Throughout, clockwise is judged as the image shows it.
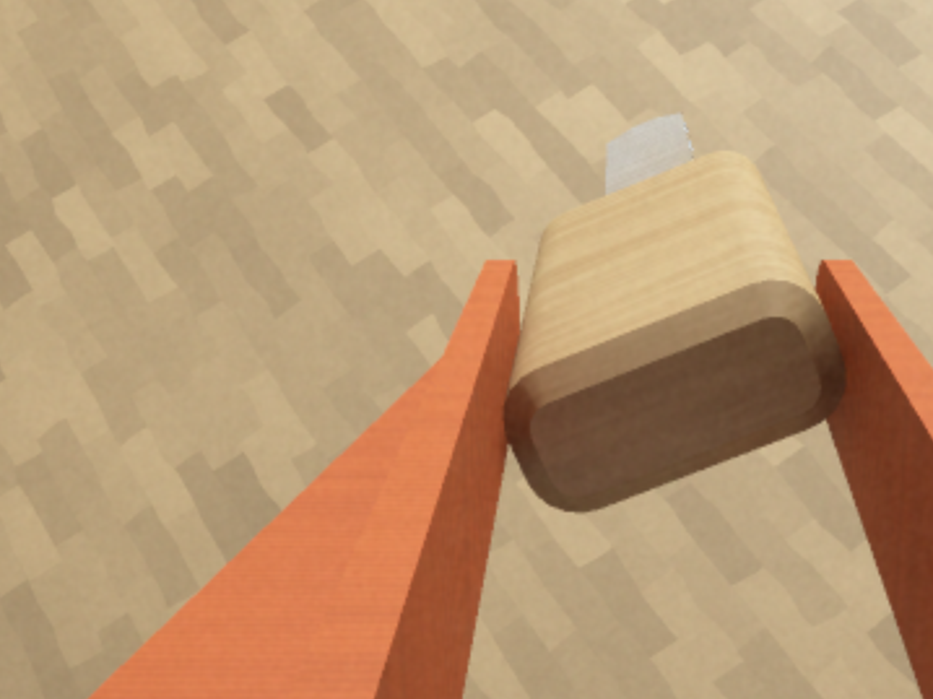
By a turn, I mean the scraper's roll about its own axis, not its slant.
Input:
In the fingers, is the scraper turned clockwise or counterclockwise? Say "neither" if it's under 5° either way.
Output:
Counterclockwise
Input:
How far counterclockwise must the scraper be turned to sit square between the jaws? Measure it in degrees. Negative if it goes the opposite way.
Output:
-22
